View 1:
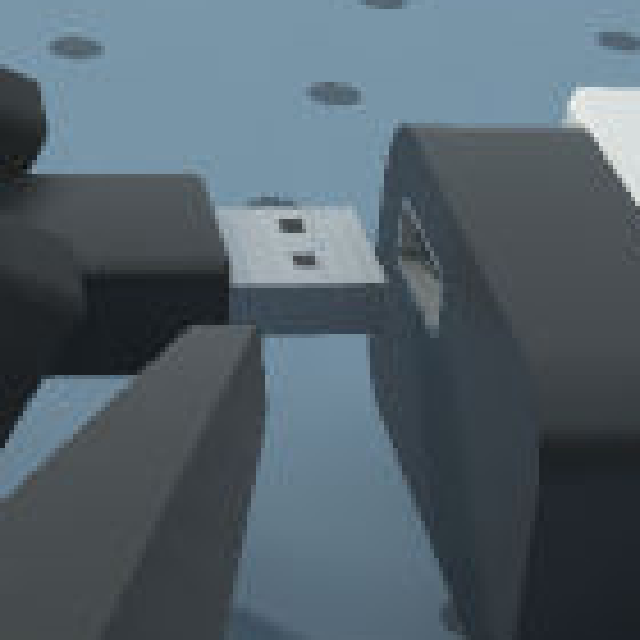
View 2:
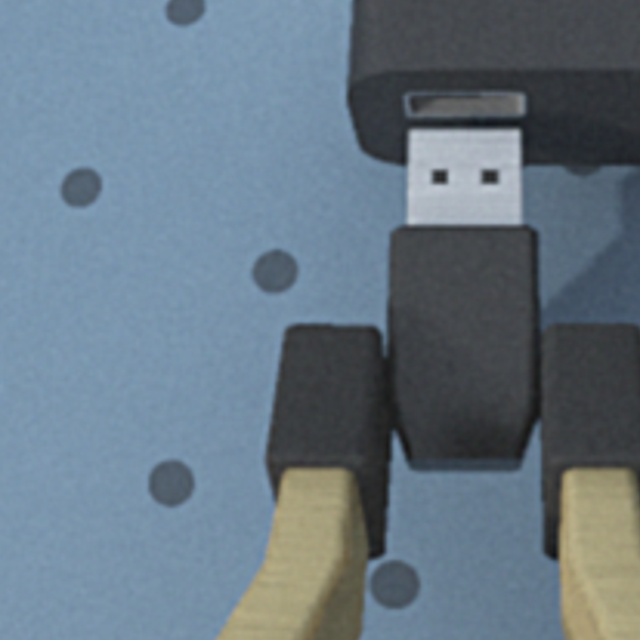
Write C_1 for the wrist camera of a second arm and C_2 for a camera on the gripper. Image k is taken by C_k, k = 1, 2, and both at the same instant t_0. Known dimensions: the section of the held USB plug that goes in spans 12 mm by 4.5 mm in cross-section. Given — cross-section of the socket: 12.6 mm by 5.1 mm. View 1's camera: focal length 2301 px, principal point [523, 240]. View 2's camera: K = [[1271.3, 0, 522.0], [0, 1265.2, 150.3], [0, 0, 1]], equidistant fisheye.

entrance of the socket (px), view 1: [419, 267]
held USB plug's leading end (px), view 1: [369, 268]
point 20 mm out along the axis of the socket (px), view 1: [157, 271]
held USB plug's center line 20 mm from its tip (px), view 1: [103, 272]
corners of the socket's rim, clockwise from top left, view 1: [405, 199], [443, 279], [434, 338], [398, 256]
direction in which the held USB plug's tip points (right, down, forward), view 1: [0.95, -0.01, 0.30]
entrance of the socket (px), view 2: [465, 105]
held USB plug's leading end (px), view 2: [466, 137]
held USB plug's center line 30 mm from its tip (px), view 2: [464, 406]
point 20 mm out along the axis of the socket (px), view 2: [464, 276]
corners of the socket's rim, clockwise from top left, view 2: [407, 95], [522, 94], [522, 114], [410, 115]
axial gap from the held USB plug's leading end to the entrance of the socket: 3.9 mm
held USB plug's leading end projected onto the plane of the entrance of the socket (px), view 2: [466, 105]
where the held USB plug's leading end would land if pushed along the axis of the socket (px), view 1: [419, 267]
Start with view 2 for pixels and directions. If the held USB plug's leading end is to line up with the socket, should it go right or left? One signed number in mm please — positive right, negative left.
-0.1
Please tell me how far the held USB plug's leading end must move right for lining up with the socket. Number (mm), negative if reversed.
-0.1
